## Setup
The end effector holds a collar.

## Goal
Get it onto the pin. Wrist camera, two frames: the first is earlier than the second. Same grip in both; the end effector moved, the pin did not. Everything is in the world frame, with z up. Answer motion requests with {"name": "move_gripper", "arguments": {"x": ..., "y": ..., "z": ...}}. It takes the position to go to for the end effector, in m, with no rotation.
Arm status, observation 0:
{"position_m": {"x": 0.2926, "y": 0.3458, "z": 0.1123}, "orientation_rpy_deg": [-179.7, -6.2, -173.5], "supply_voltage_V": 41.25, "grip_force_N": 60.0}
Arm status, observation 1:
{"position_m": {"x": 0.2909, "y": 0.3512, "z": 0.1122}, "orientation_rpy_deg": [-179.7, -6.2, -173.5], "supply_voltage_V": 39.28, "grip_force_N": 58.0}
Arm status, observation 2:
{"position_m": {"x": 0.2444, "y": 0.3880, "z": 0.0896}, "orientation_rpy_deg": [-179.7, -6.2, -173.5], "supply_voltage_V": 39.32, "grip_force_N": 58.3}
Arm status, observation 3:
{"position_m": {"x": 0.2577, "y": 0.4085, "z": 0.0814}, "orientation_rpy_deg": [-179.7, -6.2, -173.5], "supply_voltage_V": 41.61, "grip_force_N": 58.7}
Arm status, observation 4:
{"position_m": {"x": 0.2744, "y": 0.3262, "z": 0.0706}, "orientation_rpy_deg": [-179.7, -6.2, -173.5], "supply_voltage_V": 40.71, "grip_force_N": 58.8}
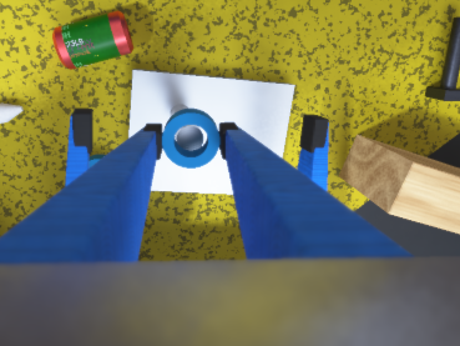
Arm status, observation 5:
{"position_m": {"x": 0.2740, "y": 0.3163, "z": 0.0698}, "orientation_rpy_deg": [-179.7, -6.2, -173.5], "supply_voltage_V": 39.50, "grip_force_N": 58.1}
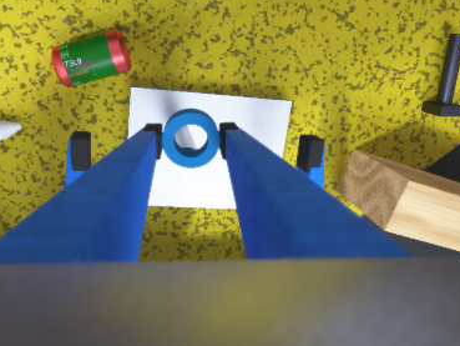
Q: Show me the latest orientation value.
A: [-179.7, -6.2, -173.5]
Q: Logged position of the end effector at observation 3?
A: {"x": 0.2577, "y": 0.4085, "z": 0.0814}
